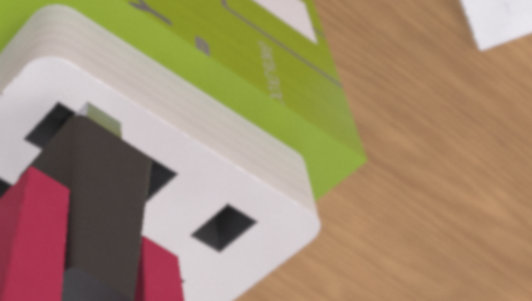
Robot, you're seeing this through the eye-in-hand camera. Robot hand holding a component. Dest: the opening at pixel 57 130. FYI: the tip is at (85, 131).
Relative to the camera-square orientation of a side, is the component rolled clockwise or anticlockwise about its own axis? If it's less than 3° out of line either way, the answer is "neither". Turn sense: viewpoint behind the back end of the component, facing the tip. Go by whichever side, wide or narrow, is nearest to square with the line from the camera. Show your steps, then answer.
Across its tip, its midline runs from (69, 120) to (101, 141)
Square to the camera, that would run from (65, 130) to (105, 131)
So it's rolled about 34° clockwise
Final answer: clockwise

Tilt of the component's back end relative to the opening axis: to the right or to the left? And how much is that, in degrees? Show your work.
Tip at (85, 131)
30 mm back along its center line: (81, 230)
If it were straight, that would be at (78, 242)
The difference has a component of 1.2 px to the right
At about 5.82 px/mm, that's 1.2 / 5.82 = 0.2 mm
Its back end leans asin(0.2 / 30) = 0° that way
Final answer: 0°

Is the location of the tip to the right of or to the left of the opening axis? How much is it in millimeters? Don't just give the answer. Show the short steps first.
Tip at (85, 131), opening at (57, 130)
Gap along the axis ≈ 12.2 mm
Pushed straight in, it lands at (87, 94)
Its miss has a component of 26.8 px to the right
Scale that way ≈ 4.62 px/mm
Offset = 26.8 / 4.62 = 5.8 mm
Final answer: right, 5.8 mm

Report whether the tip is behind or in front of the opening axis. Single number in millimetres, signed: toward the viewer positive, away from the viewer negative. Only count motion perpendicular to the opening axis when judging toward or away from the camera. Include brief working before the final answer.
Tip at (85, 131), opening at (57, 130)
Gap along the axis ≈ 12.2 mm
Pushed straight in, it lands at (87, 94)
Its miss has a component of 39.3 px toward the viewer
Scale that way ≈ 3.62 px/mm
Offset = 39.3 / 3.62 = 10.9 mm
Final answer: +10.9

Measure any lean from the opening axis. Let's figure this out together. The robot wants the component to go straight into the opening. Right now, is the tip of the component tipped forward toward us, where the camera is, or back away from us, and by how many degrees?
Back away from us, 5 degrees.

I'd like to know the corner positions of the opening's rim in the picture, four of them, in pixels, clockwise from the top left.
(58, 103), (91, 122), (57, 157), (25, 139)

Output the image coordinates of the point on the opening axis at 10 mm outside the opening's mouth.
(54, 161)

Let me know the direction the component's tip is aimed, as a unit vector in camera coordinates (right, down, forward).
[0.05, -0.47, 0.88]

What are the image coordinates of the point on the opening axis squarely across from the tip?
(54, 168)
